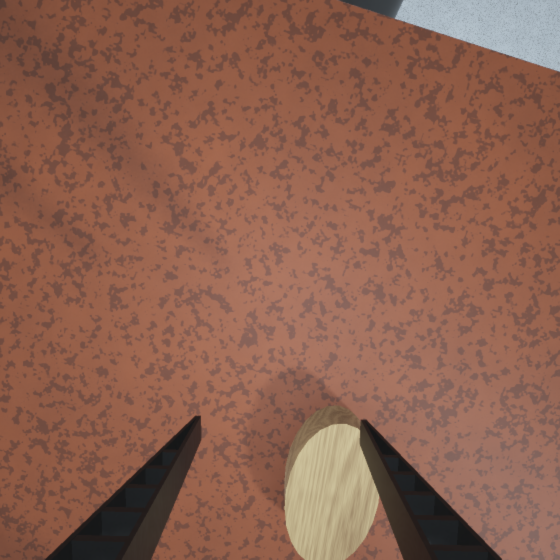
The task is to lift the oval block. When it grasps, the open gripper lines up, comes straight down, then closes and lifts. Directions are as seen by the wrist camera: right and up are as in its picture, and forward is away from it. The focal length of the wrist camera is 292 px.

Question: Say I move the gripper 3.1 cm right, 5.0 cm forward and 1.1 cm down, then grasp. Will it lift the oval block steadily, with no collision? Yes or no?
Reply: No

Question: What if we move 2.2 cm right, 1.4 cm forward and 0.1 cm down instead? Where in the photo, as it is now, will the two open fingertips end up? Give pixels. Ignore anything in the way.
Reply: (251, 416) and (395, 419)

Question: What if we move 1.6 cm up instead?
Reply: (201, 392) and (360, 395)
